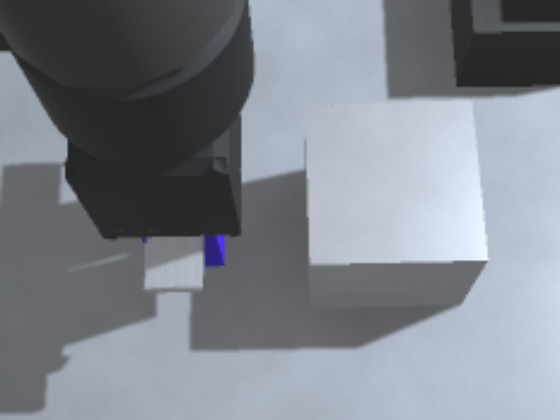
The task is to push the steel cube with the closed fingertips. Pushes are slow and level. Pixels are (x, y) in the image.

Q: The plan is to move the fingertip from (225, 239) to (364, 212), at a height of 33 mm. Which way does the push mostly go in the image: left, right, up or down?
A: right

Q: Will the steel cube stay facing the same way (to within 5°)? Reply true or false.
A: true
